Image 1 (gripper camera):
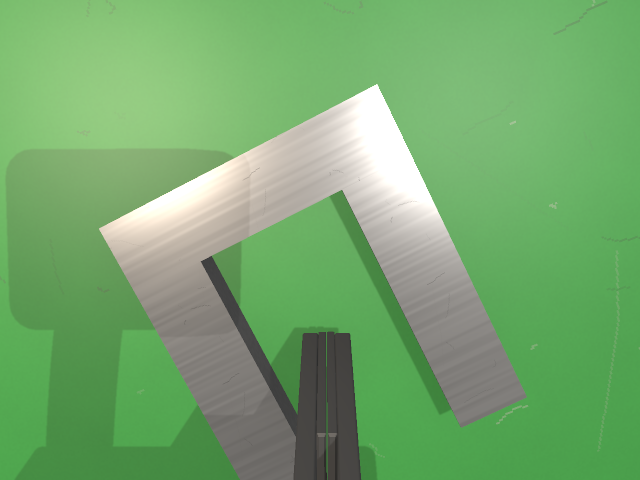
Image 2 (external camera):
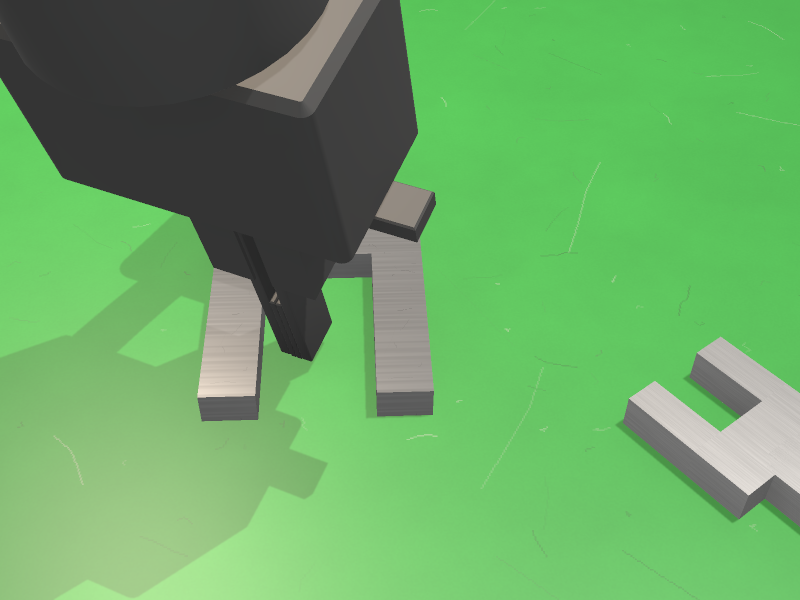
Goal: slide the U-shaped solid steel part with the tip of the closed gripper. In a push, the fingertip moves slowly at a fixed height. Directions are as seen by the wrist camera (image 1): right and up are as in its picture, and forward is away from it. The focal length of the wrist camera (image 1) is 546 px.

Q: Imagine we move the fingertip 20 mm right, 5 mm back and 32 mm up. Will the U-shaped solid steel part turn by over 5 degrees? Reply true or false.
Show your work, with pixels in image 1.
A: The push goes from [326, 357] to [407, 229].
In image 1, it goes mostly up.
The center of mass is at [306, 287].
The push's line passes right of the center of mass.
Pushing up, right of the center of mass, turns it counterclockwise.
Answer: true

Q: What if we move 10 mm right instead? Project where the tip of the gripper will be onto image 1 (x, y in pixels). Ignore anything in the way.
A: [364, 357]
